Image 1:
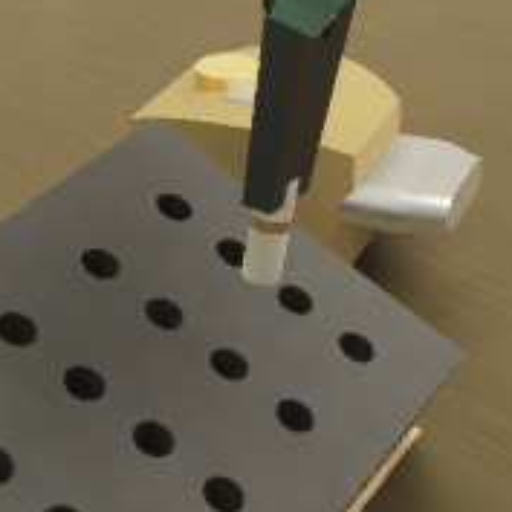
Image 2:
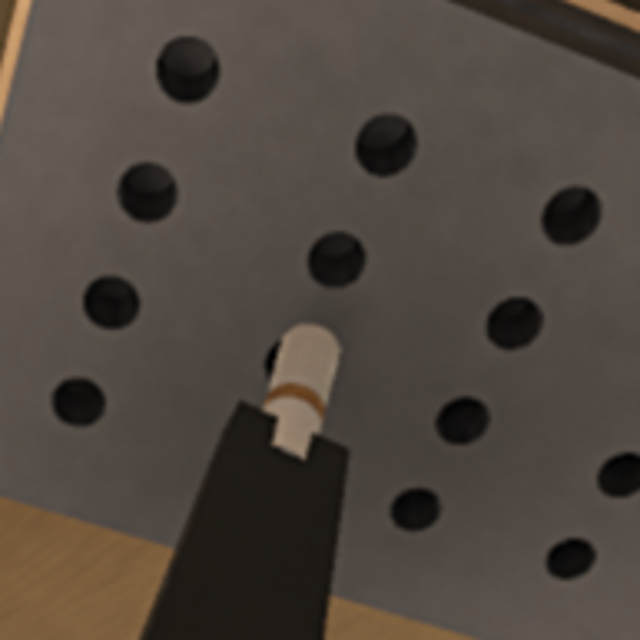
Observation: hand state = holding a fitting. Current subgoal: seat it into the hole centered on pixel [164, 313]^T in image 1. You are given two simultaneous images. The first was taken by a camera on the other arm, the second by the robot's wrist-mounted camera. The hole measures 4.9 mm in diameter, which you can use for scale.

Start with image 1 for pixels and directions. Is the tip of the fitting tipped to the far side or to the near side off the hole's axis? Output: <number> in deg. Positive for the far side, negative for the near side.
-11
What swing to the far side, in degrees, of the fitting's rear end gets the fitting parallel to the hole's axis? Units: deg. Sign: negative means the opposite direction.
-11
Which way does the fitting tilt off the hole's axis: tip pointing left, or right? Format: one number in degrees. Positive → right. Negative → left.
17
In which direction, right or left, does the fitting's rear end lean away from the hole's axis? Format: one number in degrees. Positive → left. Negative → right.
17
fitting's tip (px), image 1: [260, 276]
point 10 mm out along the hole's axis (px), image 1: [195, 258]
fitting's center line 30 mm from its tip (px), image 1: [304, 42]
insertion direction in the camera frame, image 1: [-0.44, 0.74, 0.51]
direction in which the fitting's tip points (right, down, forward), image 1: [-0.19, 0.92, 0.33]
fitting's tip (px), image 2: [311, 346]
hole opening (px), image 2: [292, 364]
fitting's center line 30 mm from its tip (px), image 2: [233, 637]
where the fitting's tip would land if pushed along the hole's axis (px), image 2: [303, 280]
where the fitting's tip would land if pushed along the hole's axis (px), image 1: [221, 343]
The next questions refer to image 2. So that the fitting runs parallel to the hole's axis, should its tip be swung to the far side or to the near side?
far side
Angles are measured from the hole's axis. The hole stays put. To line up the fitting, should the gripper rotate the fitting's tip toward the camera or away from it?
Rotate the tip 14° away from the camera.
